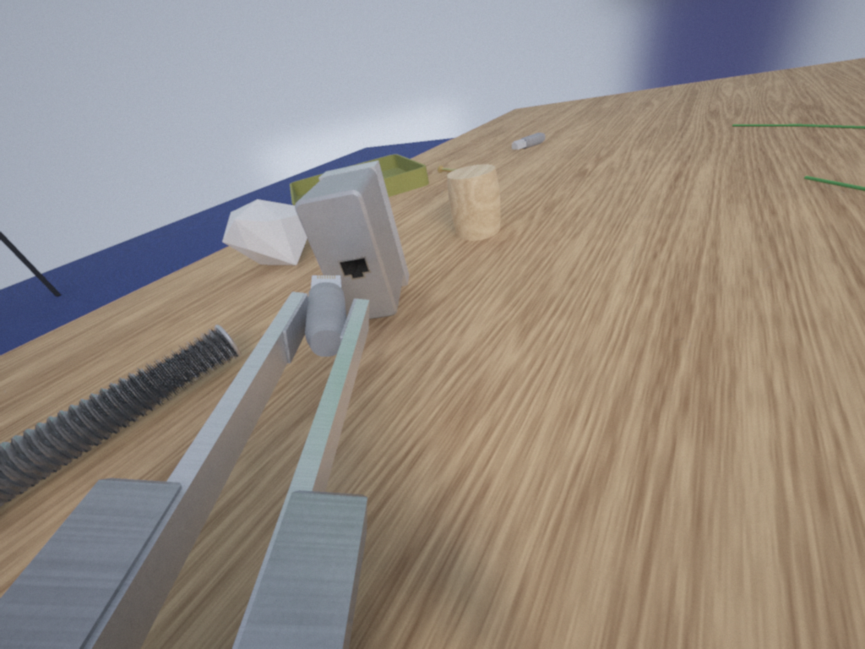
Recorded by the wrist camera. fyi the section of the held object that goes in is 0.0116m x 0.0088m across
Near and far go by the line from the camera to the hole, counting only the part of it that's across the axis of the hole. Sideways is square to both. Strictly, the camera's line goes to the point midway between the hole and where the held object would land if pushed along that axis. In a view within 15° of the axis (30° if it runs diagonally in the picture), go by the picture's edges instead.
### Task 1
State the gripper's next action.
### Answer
Swing the held object's back end 11° to the left and 12° away from the viewer, pivoting on its leading end. Twist it 18° anticlockwise, as seen from its back end. Move the held object 8.0 mm to the right and 5.1 mm toward the viewer. Then push it straight in.

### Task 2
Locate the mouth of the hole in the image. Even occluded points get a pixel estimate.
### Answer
(354, 266)

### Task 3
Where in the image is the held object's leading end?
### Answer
(326, 282)

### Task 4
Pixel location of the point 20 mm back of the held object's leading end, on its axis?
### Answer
(326, 303)

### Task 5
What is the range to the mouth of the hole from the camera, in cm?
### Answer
16.9 cm

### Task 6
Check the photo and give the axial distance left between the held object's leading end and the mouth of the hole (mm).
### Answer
14.0 mm

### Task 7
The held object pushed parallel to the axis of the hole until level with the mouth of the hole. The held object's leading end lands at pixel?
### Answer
(334, 267)

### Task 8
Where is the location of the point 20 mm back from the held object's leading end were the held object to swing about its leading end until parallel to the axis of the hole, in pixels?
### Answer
(313, 307)

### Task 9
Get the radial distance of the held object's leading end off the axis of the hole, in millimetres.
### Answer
9.4 mm
